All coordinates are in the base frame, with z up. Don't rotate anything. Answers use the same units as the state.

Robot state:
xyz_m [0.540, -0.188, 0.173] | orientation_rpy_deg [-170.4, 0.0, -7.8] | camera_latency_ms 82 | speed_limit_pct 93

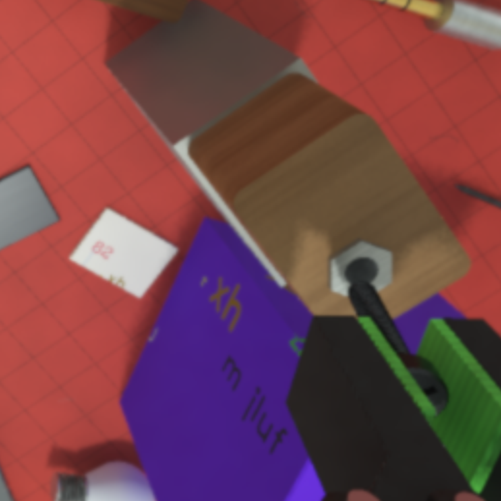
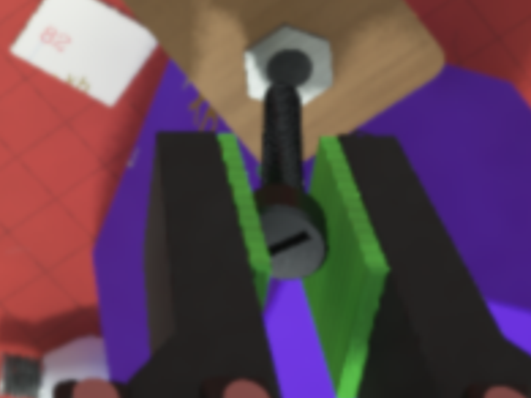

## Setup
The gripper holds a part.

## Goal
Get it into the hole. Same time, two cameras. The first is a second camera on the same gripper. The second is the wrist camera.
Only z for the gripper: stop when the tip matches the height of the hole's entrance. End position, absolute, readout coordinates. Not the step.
[0.540, -0.188, 0.168]

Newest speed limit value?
93%
